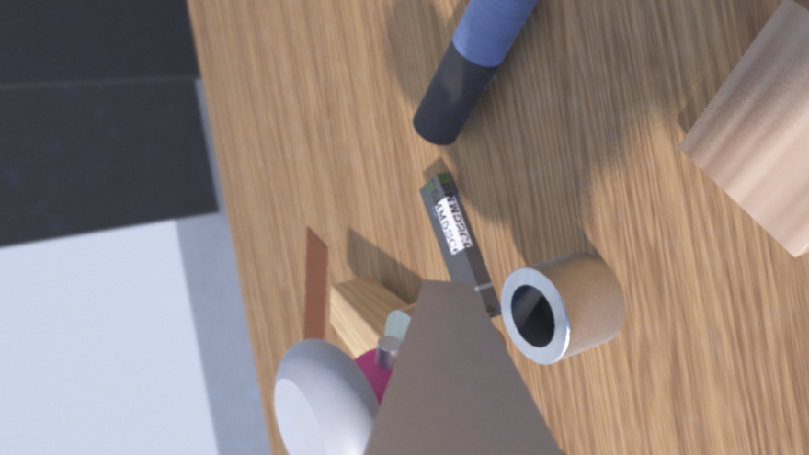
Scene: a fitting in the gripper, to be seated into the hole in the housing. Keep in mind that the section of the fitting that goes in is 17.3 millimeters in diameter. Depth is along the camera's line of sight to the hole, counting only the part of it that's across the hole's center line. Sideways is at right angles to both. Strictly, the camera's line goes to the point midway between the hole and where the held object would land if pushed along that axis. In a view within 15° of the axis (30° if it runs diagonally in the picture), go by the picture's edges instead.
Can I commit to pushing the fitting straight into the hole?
Not yet. Tilt the fitting's rear end 4° up in the image and 3° away from the camera, pivoting on its leading end. Shift the fitting 3.4 mm up in the image and 1.8 mm away from the camera. Then slide it straight in.

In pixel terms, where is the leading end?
(496, 341)

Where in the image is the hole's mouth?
(532, 316)

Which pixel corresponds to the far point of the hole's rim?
(513, 322)

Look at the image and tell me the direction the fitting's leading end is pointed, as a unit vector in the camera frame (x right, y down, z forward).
[0.78, -0.21, 0.59]

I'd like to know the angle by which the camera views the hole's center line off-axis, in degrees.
51°

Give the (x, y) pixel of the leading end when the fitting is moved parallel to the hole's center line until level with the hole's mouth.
(539, 326)
